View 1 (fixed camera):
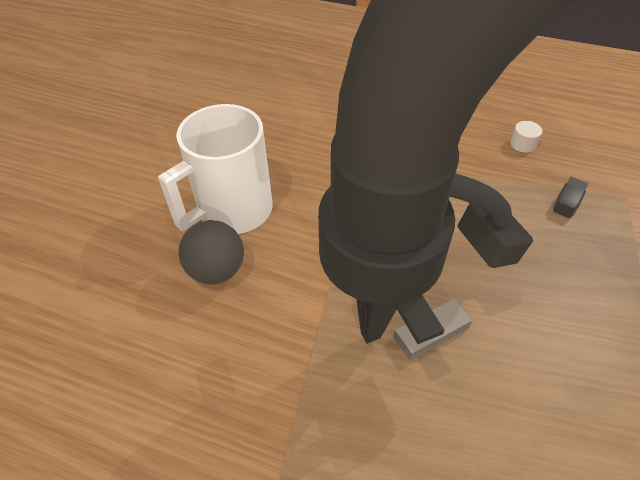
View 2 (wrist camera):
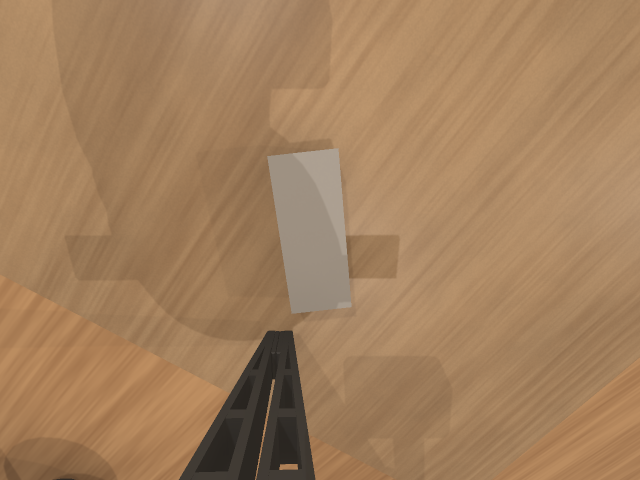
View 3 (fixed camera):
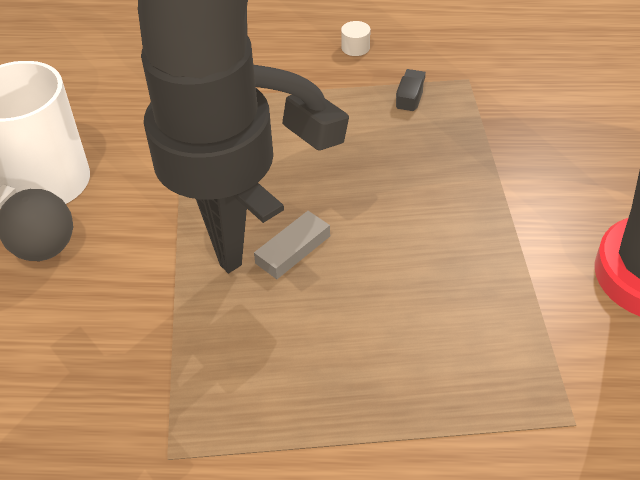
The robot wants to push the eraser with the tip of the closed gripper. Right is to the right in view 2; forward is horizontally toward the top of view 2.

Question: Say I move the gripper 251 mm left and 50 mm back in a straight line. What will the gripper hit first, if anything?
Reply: The mug
